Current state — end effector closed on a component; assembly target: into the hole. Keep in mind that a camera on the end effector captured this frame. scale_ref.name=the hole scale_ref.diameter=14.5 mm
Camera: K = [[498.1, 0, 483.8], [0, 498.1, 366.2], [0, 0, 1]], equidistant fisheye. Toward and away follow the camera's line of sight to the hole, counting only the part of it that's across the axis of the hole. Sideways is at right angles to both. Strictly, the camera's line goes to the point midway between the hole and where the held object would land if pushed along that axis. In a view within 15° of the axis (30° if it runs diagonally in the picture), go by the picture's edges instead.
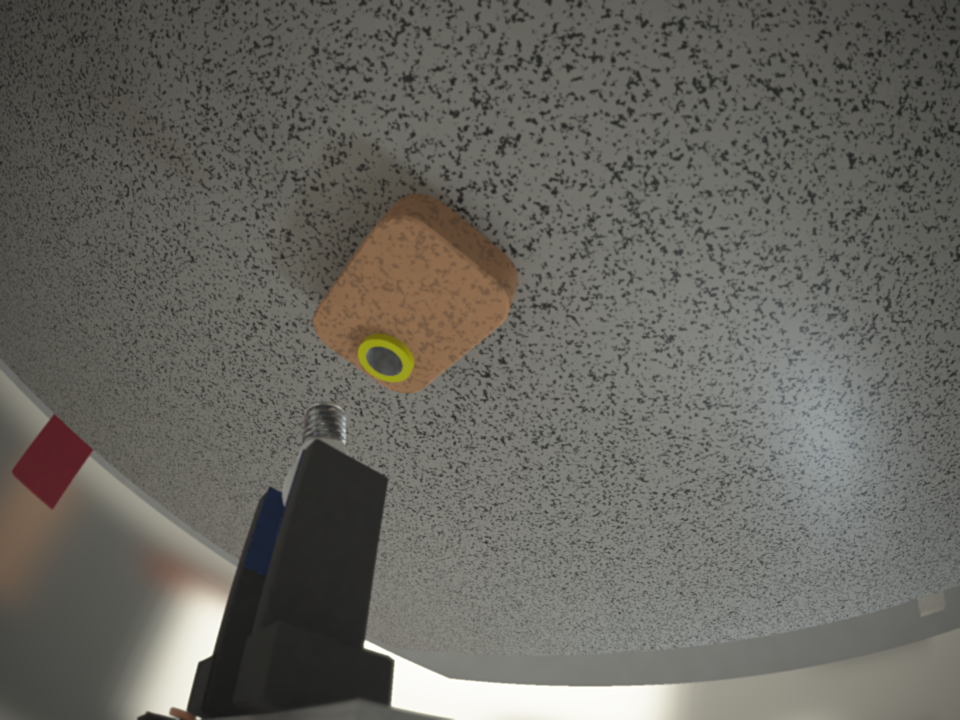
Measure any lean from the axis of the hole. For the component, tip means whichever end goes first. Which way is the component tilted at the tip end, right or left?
Left
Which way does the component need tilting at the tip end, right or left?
Right
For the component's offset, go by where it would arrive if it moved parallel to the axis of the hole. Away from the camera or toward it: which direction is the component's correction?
Away from the camera.
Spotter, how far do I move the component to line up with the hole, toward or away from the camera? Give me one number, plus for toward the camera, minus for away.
-1.3 mm
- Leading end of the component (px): (325, 413)
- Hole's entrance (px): (384, 361)
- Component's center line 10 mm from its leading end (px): (324, 439)
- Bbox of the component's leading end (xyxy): [304, 400, 345, 425]
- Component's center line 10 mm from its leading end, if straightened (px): (311, 437)
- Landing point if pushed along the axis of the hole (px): (363, 347)
